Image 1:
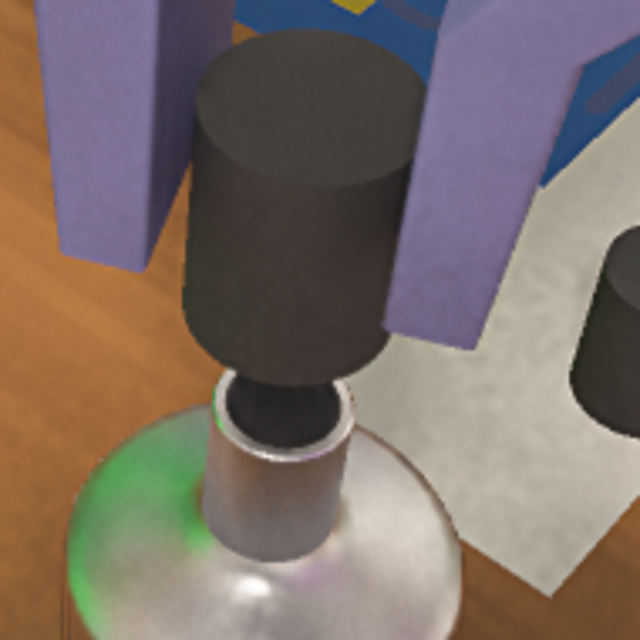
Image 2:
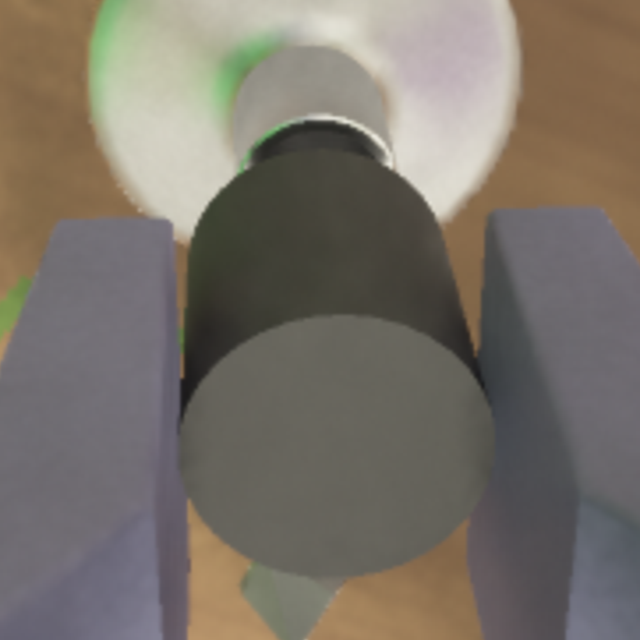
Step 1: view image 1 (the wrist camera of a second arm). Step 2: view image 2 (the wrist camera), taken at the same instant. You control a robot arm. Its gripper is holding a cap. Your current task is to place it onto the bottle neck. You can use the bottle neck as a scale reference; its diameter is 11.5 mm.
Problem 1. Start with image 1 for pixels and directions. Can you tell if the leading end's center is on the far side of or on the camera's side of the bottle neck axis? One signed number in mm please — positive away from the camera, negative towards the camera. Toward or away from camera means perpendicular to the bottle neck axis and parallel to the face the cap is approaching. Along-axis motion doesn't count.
0.2

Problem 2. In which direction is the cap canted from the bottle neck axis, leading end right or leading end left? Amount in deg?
0°

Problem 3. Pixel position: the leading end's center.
(287, 307)

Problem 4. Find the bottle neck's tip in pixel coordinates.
(283, 402)

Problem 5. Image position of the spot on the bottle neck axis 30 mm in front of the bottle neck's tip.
(321, 126)

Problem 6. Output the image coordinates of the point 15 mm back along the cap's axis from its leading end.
(306, 164)

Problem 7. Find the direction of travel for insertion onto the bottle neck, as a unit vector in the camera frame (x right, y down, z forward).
[0.01, 0.68, 0.73]

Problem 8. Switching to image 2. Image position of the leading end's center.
(316, 266)

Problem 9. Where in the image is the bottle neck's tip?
(317, 193)

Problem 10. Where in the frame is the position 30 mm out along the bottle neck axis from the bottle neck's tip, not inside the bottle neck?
(347, 436)

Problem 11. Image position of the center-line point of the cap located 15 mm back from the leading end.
(330, 394)

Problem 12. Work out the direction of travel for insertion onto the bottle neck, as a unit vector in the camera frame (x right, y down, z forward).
[-0.01, -0.48, 0.88]

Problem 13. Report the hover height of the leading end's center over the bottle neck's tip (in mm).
11.1

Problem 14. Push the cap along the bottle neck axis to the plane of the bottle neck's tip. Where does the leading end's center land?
(308, 192)

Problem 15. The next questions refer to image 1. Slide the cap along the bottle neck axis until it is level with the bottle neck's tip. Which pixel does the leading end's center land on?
(275, 399)
